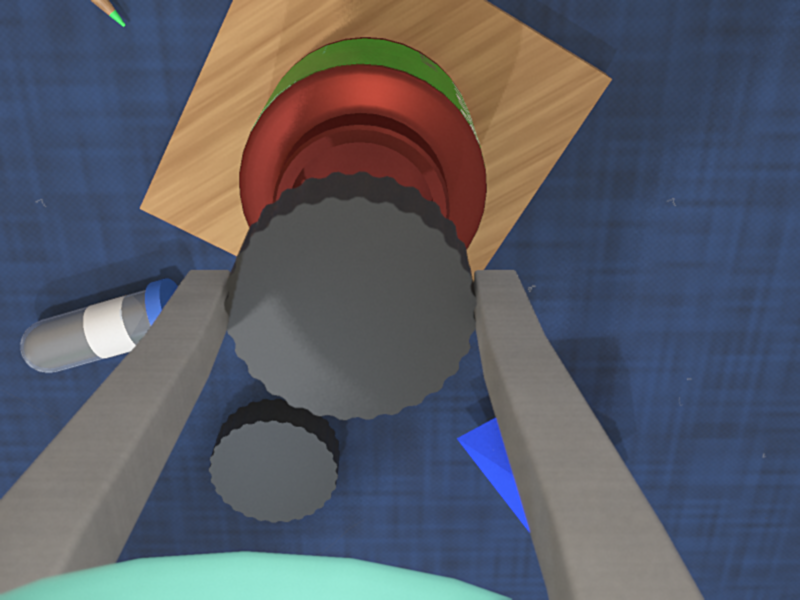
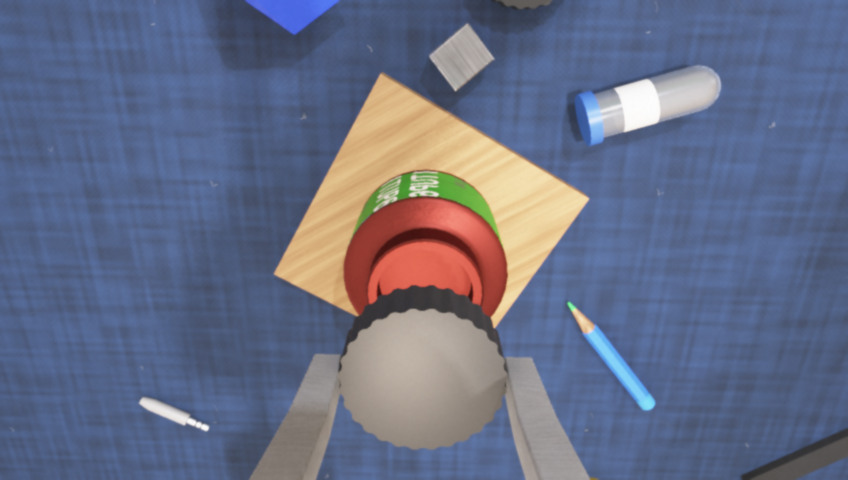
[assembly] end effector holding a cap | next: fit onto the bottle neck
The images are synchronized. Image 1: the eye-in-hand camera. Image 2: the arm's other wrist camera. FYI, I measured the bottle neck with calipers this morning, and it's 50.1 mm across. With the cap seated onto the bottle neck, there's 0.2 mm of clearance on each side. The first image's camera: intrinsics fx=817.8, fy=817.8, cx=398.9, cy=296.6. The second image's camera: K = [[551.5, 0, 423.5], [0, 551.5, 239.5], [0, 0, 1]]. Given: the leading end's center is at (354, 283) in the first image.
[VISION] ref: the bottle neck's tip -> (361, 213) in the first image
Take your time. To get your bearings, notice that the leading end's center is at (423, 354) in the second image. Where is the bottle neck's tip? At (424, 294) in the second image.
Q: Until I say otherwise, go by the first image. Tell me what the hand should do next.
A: It's lined up and straight, so push it straight on.
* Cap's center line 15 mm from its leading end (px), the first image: (351, 313)
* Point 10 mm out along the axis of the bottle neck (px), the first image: (359, 226)
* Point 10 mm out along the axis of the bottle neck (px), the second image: (424, 306)
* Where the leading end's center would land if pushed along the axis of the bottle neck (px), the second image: (424, 294)
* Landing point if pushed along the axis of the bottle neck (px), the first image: (361, 213)
